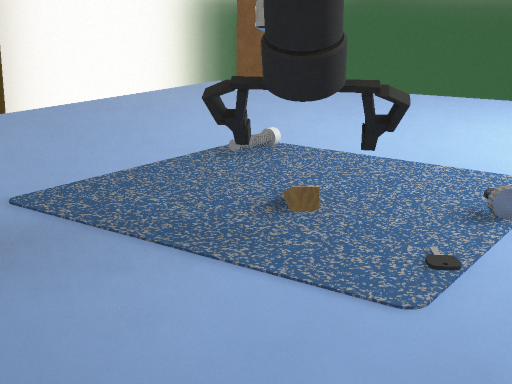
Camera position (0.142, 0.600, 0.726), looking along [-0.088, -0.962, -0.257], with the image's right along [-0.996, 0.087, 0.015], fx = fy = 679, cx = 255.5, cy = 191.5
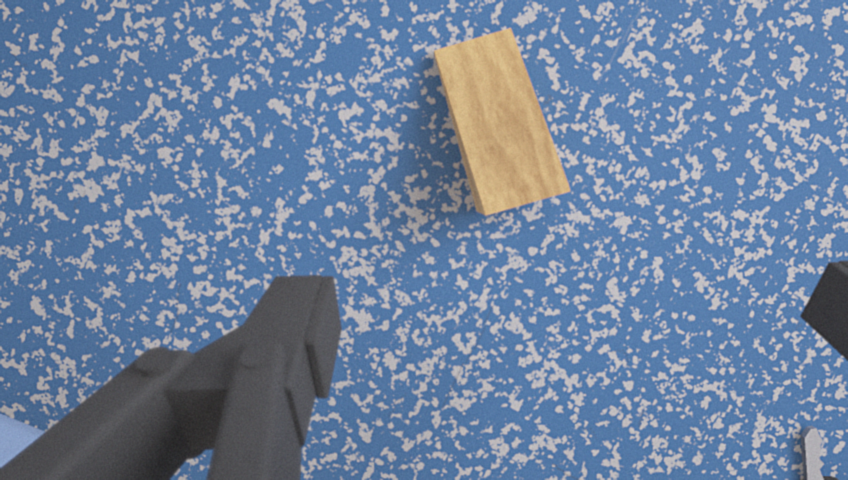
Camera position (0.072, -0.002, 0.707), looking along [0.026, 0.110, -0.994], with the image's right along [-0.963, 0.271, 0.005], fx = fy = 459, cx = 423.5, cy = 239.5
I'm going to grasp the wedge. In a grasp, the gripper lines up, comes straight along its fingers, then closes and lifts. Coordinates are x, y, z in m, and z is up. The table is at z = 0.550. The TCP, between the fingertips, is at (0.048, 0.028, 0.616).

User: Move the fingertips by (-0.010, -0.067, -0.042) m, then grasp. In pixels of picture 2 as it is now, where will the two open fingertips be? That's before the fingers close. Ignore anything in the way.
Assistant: (330, 27) and (678, 18)

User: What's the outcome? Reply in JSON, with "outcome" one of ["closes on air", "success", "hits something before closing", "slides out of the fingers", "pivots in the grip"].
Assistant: {"outcome": "closes on air"}
